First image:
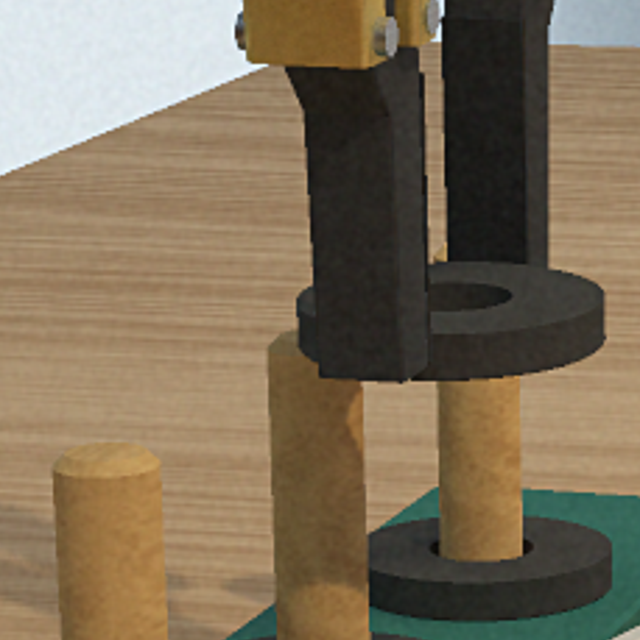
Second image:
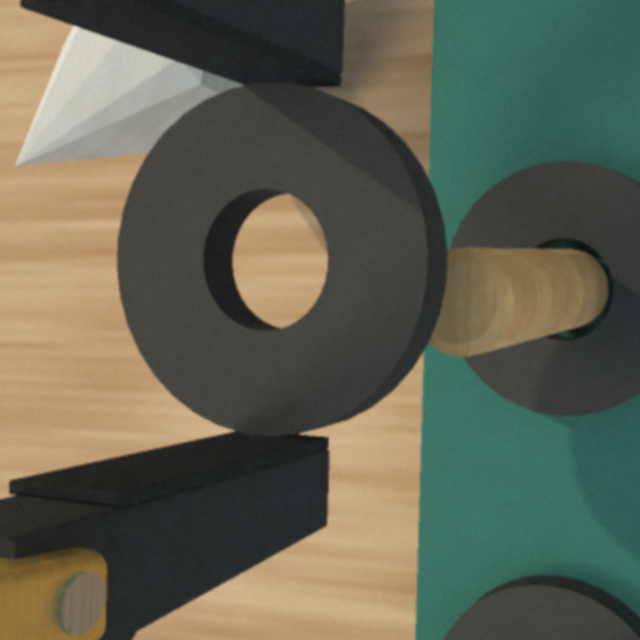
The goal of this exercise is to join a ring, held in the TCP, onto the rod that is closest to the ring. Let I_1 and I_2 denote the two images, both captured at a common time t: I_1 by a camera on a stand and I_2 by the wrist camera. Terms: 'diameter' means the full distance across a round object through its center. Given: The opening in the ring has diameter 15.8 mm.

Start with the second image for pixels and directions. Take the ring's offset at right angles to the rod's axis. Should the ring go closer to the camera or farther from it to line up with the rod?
Closer

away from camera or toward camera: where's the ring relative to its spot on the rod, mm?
away from camera, 19.9 mm

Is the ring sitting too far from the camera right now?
Yes

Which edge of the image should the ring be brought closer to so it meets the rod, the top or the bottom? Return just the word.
bottom

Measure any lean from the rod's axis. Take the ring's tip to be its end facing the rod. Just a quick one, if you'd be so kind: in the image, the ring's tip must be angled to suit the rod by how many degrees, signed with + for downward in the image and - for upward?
-2°
